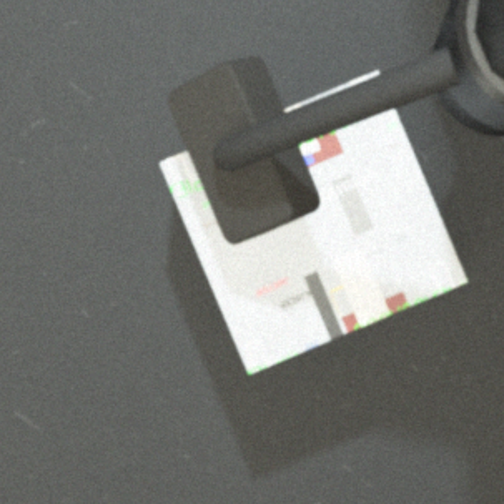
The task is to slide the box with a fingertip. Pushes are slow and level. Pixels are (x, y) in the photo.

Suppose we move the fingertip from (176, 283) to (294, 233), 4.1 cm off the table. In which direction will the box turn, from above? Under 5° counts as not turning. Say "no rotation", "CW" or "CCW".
no rotation
